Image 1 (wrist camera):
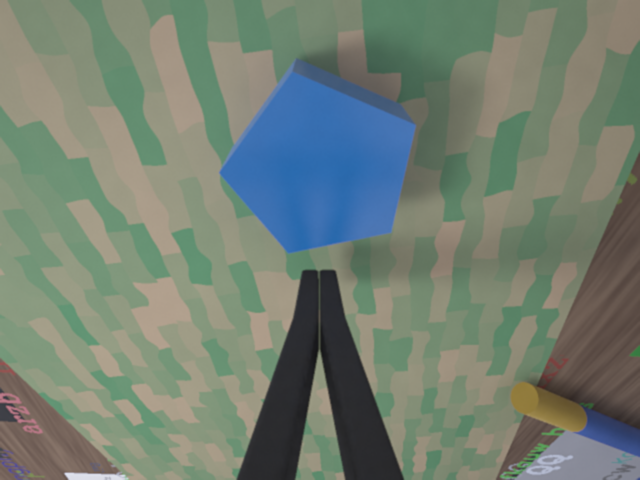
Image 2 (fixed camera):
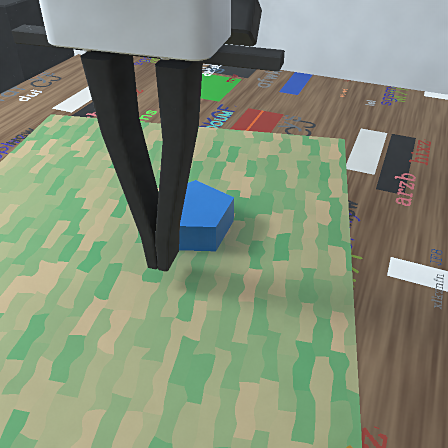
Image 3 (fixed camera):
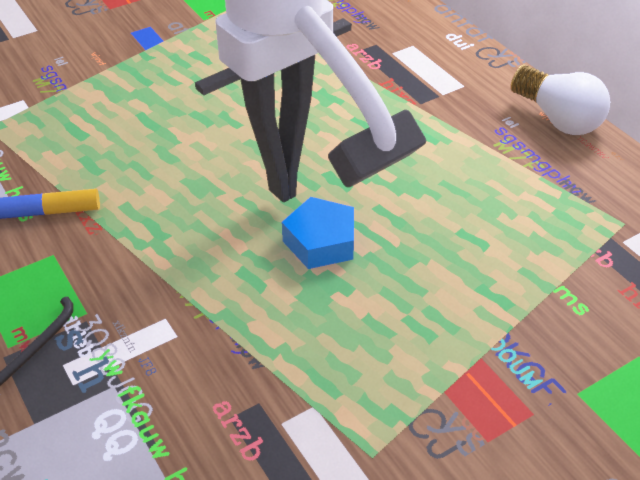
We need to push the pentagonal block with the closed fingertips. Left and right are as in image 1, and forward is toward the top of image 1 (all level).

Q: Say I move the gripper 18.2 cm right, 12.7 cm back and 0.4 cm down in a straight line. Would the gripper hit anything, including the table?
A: Yes
